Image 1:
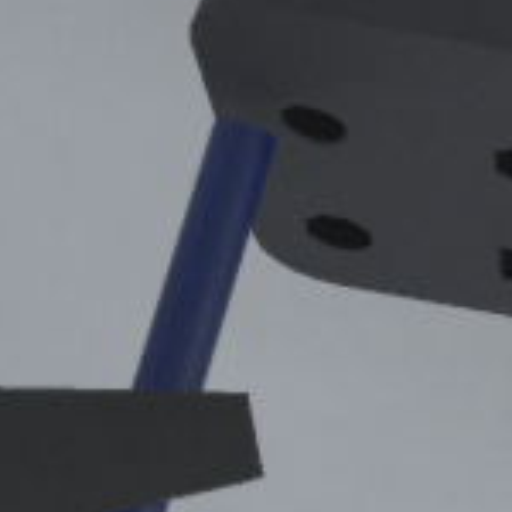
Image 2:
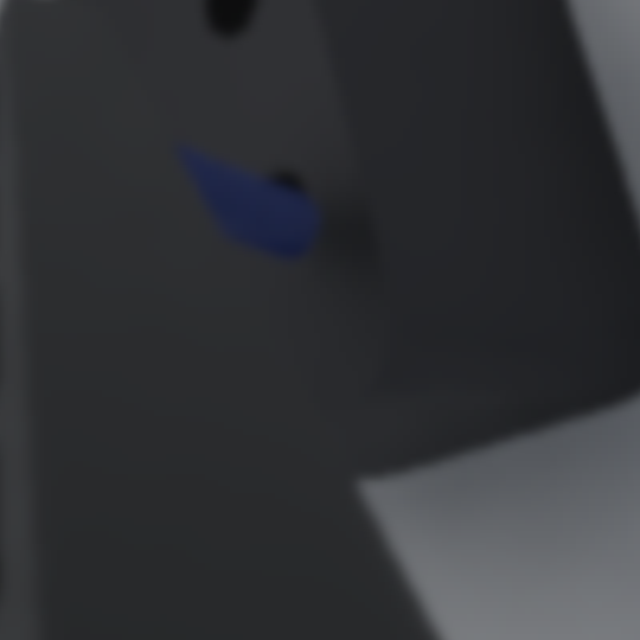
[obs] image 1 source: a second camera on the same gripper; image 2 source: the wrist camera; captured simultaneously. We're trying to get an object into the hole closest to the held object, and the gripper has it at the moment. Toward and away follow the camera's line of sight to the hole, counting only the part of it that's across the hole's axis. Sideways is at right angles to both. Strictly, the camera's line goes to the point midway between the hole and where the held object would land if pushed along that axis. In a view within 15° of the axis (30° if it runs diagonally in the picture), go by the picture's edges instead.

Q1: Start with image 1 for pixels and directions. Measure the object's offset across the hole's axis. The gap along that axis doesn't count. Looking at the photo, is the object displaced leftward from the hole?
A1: Yes
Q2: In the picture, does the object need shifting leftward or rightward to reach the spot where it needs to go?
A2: It needs shifting rightward.
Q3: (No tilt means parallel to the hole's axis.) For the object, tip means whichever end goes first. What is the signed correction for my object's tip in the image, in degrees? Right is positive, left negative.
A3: 3°
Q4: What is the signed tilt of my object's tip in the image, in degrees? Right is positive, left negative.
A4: -3°
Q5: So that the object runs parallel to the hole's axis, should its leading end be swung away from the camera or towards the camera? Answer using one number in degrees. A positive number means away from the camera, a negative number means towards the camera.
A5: 13
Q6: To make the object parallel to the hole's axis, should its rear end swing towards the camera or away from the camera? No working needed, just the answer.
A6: Towards
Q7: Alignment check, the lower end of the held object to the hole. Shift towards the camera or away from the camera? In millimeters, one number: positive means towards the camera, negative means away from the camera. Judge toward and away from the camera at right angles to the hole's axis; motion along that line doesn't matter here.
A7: -2
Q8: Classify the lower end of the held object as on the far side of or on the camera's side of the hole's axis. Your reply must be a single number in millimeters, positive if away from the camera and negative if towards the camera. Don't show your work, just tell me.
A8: -2
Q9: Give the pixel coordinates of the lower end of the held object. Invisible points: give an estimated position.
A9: (245, 132)
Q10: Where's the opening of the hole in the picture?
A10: (313, 127)
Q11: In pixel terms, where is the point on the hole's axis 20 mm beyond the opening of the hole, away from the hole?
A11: (234, 349)
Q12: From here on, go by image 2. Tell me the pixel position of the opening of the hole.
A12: (280, 206)
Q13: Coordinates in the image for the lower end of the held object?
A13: (294, 227)
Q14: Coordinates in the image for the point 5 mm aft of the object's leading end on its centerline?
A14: (244, 208)
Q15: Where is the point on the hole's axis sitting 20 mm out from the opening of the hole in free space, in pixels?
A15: (82, 188)
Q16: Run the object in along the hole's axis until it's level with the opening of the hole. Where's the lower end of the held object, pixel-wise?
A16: (326, 229)
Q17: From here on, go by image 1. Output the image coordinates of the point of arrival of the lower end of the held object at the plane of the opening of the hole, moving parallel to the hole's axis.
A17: (259, 95)
